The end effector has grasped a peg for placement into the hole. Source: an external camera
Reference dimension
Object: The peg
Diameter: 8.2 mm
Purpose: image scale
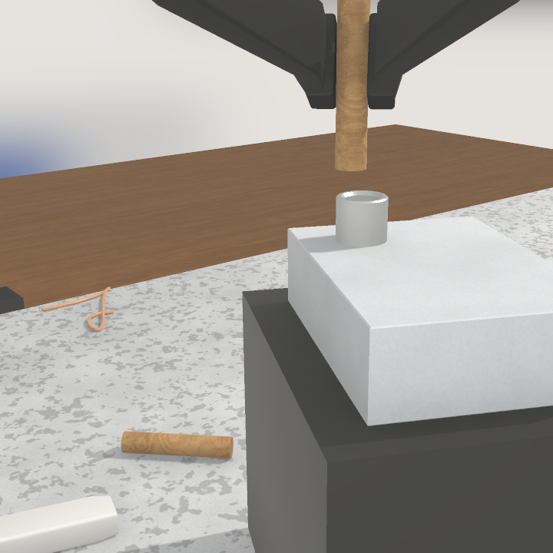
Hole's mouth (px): [362, 195]
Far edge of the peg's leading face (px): [350, 165]
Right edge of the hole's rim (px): [379, 196]
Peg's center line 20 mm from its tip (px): [352, 90]
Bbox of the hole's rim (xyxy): [344, 191, 379, 199]
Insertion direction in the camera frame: [0.01, 0.95, 0.32]
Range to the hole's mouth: 22.7 cm
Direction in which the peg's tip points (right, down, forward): [0.01, 0.95, 0.32]
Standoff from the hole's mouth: 0.0073 m
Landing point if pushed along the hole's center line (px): [350, 195]
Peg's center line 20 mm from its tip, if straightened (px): [352, 90]
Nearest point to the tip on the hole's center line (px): [362, 168]
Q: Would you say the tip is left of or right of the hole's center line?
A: Left
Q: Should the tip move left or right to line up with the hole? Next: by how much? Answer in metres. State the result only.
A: 0.0031 m right
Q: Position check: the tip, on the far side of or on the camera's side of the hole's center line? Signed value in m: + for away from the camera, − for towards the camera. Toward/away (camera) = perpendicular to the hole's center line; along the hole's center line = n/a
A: 0.0006
